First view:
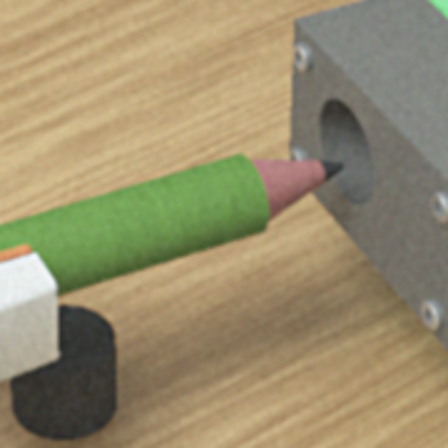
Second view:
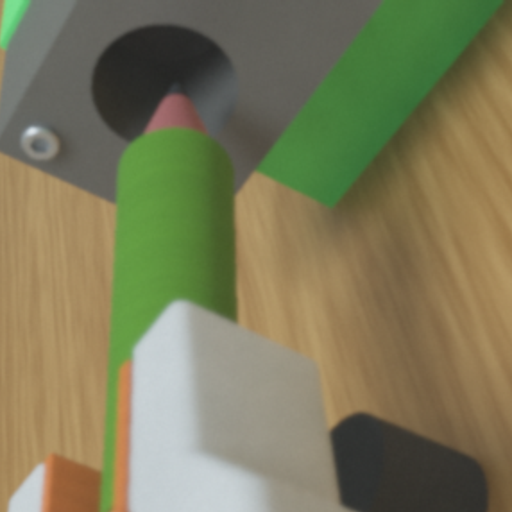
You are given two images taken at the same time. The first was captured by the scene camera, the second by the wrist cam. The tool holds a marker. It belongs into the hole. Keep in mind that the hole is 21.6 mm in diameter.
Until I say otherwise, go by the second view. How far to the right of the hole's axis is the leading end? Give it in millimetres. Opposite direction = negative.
1.8

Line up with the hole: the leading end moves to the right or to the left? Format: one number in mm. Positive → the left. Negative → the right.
1.8

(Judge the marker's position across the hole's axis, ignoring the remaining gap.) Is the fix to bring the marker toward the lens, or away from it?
Away from the lens, 2.1 mm.

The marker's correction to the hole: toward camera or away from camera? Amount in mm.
Away from camera, 2.1 mm.
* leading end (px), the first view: (342, 165)
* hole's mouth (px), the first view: (346, 152)
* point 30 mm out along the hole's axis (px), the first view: (207, 194)
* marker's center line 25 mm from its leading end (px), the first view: (226, 200)
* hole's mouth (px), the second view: (164, 90)
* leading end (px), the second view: (177, 87)
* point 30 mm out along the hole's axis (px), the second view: (162, 226)
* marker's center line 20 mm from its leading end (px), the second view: (176, 176)
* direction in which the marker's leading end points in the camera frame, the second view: [-0.01, -0.80, 0.61]
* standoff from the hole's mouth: 2.4 mm
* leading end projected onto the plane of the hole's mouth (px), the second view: (177, 77)
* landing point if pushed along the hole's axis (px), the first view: (353, 162)
